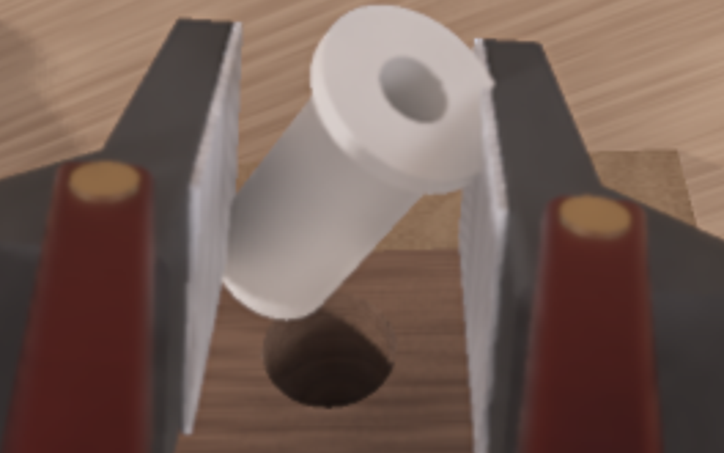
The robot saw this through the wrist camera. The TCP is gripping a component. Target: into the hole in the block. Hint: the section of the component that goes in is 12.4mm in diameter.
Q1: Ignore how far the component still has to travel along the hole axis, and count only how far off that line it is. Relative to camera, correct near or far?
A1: Near
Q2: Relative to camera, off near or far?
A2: Far
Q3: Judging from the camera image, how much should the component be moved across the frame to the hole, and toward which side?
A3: 4 mm toward the right
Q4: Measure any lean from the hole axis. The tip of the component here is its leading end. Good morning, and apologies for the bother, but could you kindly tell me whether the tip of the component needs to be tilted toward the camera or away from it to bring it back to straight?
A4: Toward
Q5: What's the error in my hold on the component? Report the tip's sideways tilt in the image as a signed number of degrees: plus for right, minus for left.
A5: -28°
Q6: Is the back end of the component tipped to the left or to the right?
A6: right
